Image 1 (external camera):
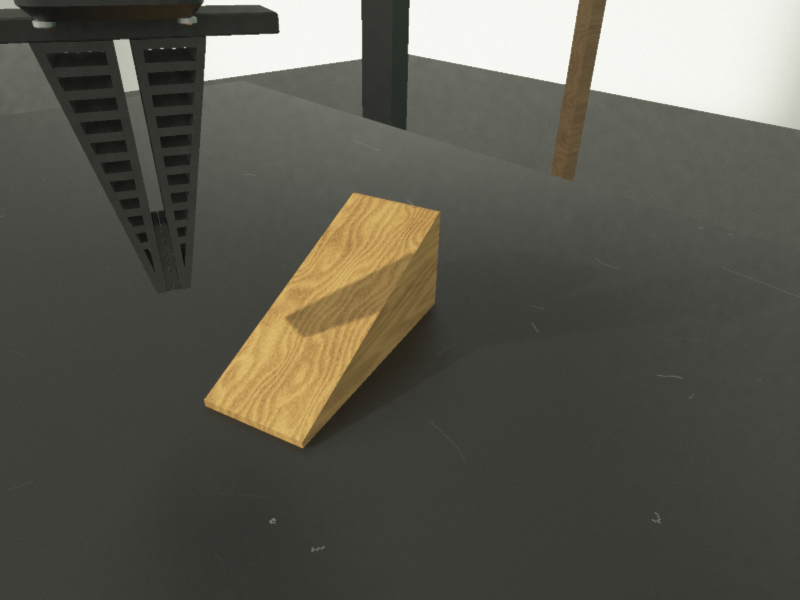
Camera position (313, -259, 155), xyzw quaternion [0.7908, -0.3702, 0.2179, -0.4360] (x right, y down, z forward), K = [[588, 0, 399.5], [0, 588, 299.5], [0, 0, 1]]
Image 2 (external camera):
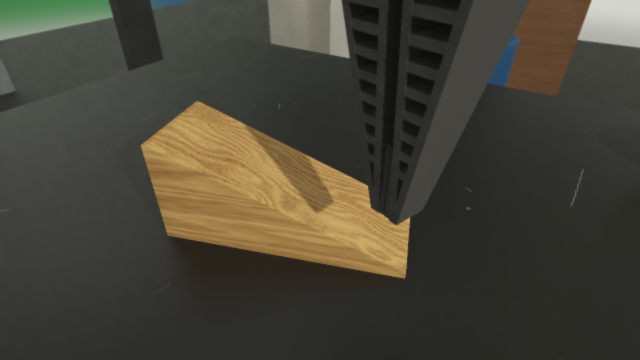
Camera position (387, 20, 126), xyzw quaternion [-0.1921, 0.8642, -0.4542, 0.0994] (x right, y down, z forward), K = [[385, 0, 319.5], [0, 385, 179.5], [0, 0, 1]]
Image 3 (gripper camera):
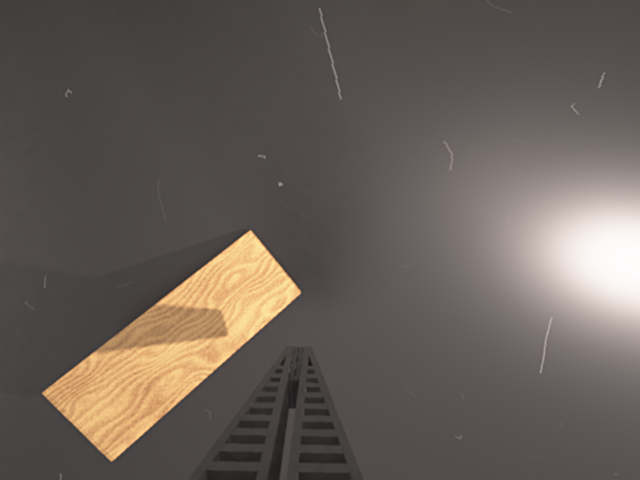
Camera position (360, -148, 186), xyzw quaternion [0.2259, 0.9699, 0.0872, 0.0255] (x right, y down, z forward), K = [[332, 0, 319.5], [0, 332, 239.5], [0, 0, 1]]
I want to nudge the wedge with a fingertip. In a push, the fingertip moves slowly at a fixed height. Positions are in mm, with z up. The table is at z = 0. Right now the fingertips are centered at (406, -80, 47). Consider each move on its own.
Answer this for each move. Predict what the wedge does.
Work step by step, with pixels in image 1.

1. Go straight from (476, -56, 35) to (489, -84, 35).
Center of mass: (353, 298)
Path: (279, 232) to (341, 240)
Looking along the push, its line passes 20 mm left of the center of mass.
Pushing on the left turns it clockwise.
Answer: It slides, and turns clockwise by about 10° (seen from above).

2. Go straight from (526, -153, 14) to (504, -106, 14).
Center of mass: (353, 298)
Path: (505, 298) to (396, 282)
Looking along the push, its line passes 24 mm right of the center of mass.
Pushing on the right turns it counterclockwise.
Answer: It slides, and turns counterclockwise by about 20° (seen from above).

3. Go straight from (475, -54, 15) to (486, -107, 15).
Center of mass: (353, 298)
Path: (279, 268) to (374, 297)
Looking along the push, its line passes 9 mm left of the center of mass.
Pushing on the left turns it clockwise.
Answer: It slides, and turns clockwise by about 30° (seen from above).

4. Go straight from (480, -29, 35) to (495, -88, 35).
Center of mass: (353, 298)
Path: (250, 214) to (356, 238)
Looking along the push, its line passes 21 mm left of the center of mass.
Pushing on the left turns it clockwise.
Answer: It slides, and turns clockwise by about 15° (seen from above).

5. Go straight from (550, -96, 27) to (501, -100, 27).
Center of mass: (353, 298)
Path: (438, 222) to (383, 256)
Looking along the push, its line passes 2 mm right of the center of mass.
That leaves almost no lever to turn it.
Answer: It slides along with almost no turn.
